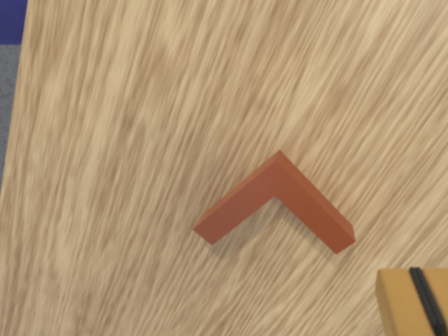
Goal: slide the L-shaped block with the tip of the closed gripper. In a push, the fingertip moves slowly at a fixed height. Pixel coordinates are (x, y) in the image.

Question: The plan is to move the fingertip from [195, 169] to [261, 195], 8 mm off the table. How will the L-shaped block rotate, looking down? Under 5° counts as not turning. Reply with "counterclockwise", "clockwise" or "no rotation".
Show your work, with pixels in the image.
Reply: In the image, it goes mostly right.
The center of mass is at [277, 204].
The push's line passes through the center of mass.
Pushing right, through the center of mass, slides it with almost no turn.
Answer: no rotation
